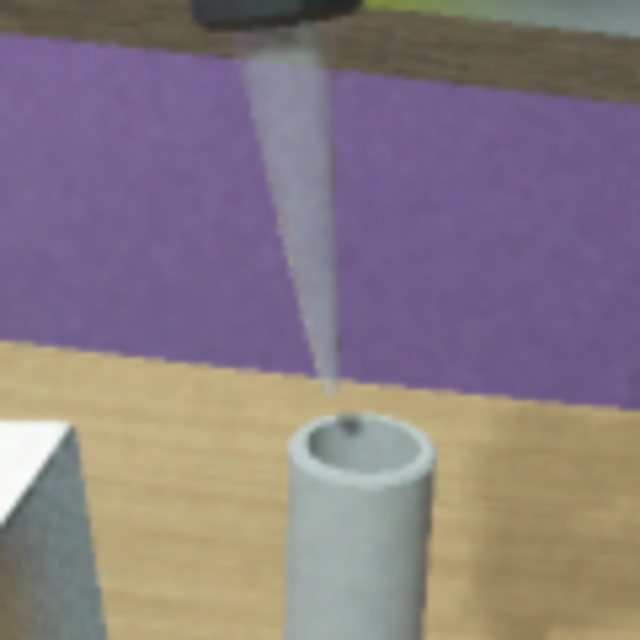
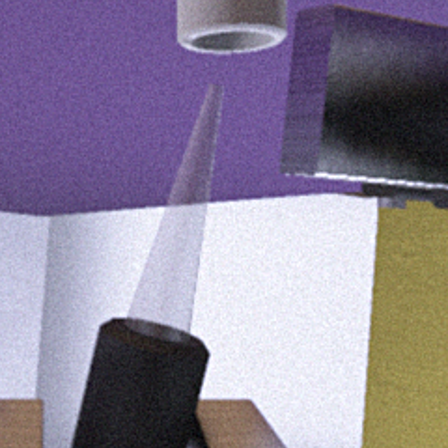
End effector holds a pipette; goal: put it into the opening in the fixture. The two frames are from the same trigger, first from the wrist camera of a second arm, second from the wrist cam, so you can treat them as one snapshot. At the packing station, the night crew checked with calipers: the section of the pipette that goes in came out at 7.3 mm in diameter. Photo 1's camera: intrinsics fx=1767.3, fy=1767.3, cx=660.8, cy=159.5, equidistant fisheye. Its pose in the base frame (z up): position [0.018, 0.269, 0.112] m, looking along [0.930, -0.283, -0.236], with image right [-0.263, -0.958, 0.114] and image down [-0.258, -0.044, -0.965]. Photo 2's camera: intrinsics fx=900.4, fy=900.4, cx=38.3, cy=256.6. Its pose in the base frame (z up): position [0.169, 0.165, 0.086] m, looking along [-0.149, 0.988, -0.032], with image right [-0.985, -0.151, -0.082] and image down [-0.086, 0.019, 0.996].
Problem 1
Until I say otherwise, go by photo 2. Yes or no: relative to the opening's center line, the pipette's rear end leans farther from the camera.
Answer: Yes

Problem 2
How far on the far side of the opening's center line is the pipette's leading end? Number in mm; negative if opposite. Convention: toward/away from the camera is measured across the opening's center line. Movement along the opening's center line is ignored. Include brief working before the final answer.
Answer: Photo 2: tip at [216, 85], opening at [231, 41]
Photo 1: tip at [332, 391], opening at [363, 445]
Let g be the gap along the axis, d the offset away from photo 2's camera, and s the offset to the right in photo 2
s ≈ -1.5 mm
In photo 2 it looks 4.5 mm out along the axis: 0.97 g + 0.23 d = 4.5
In photo 1 it looks -2.5 mm across the axis (right is positive): -0.88 d + 0.47 s = -2.5
Solving: g = 4.2 mm, d = 2.0 mm
Answer: 2.0

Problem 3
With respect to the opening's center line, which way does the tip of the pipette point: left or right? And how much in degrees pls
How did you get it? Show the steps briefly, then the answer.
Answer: Tip at [216, 85]
30 mm back along its center line: [150, 355]
If it were straight, that would be at [217, 369]
The difference has a component of 67.5 px left
At about 9.36 px/mm, that's 67.5 / 9.36 = 7.2 mm
Its rear end leans asin(7.2 / 30) = 14° that way, so its tip points right
Answer: Right, 14°

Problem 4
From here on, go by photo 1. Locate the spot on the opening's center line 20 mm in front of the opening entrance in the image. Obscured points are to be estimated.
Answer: [379, 192]

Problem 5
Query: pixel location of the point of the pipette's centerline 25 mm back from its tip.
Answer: [285, 52]

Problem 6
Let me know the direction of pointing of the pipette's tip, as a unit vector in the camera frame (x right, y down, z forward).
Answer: [0.10, 0.98, 0.18]

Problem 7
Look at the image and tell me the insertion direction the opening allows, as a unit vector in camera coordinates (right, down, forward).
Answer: [-0.12, 0.94, 0.32]

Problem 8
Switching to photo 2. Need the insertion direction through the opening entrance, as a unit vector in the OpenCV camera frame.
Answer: [0.00, -1.00, 0.00]

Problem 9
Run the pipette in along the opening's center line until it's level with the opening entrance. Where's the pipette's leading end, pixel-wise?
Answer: [216, 46]

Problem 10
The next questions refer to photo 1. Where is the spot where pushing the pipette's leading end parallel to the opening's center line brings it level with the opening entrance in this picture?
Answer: [329, 440]
